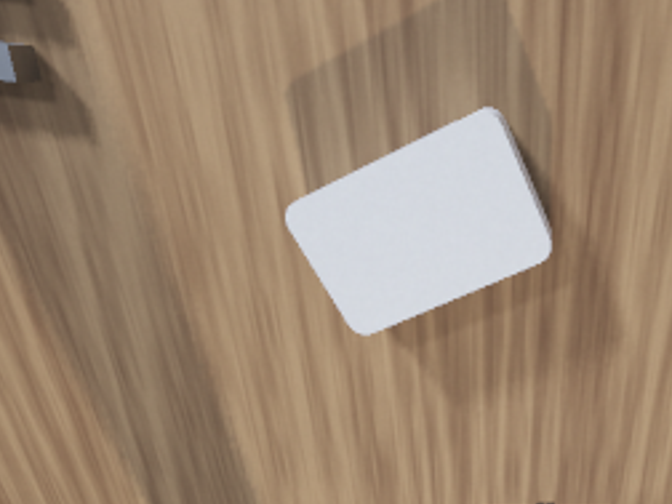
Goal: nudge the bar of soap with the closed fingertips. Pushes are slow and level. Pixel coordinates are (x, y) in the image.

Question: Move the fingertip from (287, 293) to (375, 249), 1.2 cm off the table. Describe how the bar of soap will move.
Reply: It slides along with almost no turn.
